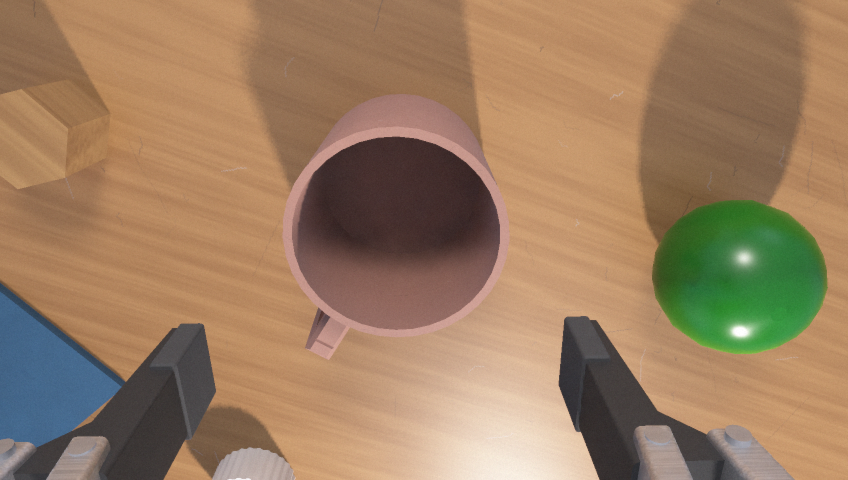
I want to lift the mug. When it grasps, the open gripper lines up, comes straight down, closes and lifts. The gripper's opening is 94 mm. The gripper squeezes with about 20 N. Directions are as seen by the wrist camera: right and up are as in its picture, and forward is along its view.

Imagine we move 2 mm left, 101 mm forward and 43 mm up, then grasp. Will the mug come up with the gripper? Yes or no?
Yes

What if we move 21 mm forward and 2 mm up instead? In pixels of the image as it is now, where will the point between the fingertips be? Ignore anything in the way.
[390, 333]

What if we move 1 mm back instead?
[385, 356]
